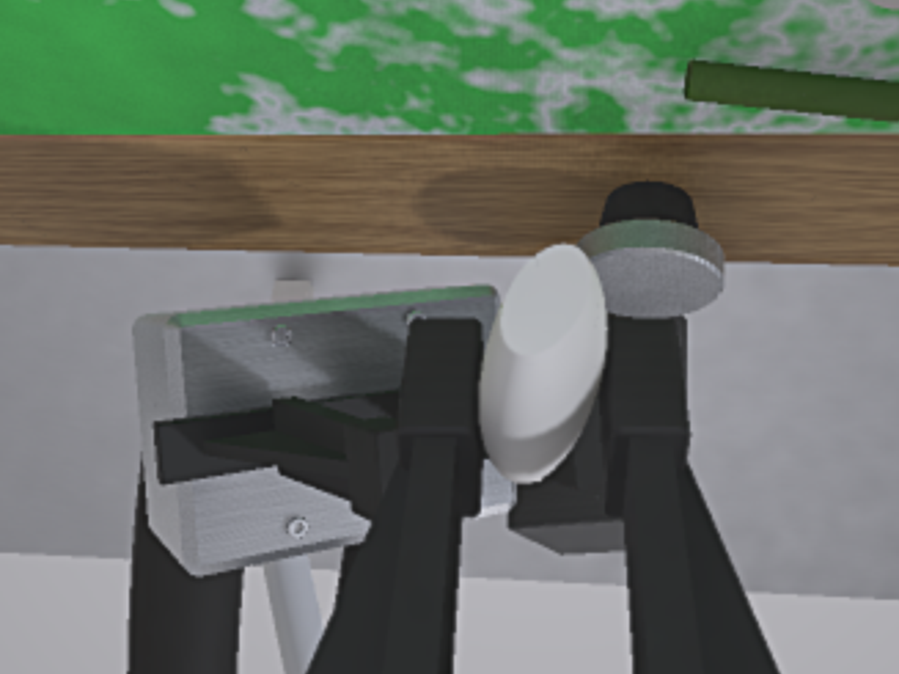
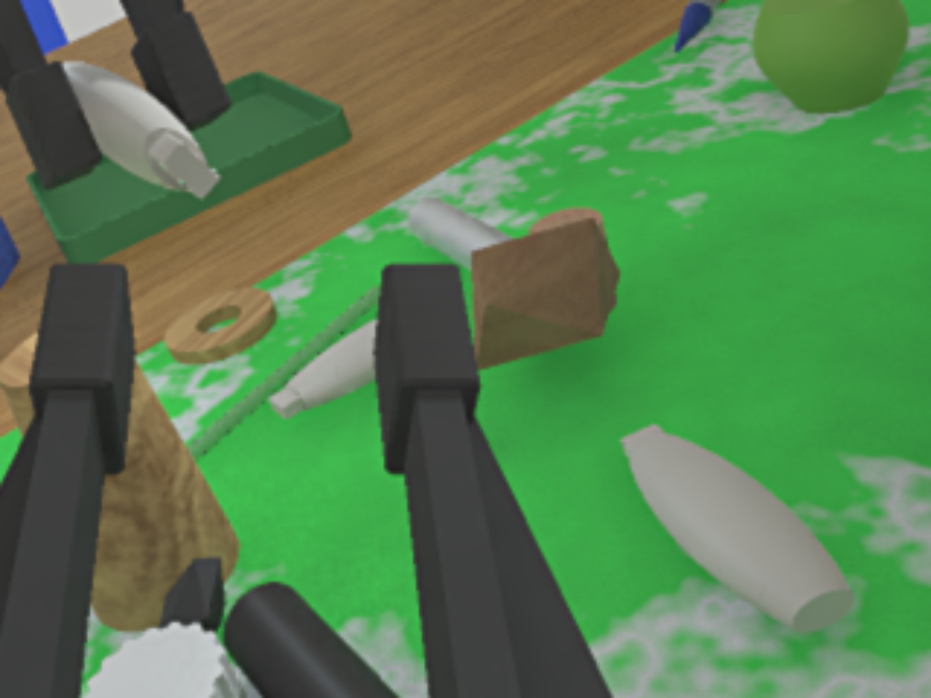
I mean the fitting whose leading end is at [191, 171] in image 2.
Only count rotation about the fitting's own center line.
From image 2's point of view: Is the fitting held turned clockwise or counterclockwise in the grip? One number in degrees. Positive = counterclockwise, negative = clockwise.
28

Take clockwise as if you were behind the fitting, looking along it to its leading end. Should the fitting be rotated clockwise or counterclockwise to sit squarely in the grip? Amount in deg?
counterclockwise, 28°

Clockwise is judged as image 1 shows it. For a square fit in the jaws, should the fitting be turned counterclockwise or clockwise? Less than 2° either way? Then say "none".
counterclockwise

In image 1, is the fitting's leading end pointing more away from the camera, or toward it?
away
